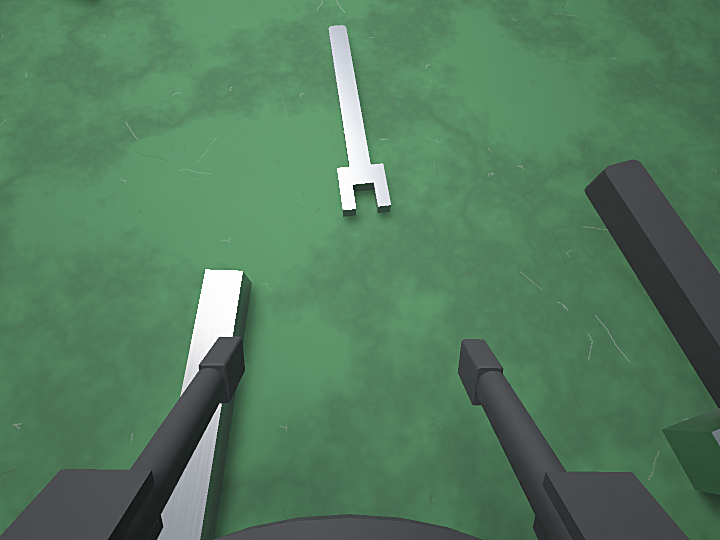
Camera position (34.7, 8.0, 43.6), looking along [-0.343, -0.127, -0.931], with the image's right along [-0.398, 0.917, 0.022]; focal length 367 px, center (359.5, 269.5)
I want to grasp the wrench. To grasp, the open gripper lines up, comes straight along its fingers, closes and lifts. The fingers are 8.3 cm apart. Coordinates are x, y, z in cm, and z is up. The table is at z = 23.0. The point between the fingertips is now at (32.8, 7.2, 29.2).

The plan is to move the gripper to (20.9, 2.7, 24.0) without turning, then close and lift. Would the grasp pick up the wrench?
Yes

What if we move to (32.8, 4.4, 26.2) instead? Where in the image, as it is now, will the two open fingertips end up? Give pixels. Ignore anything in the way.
(210, 340) and (386, 342)
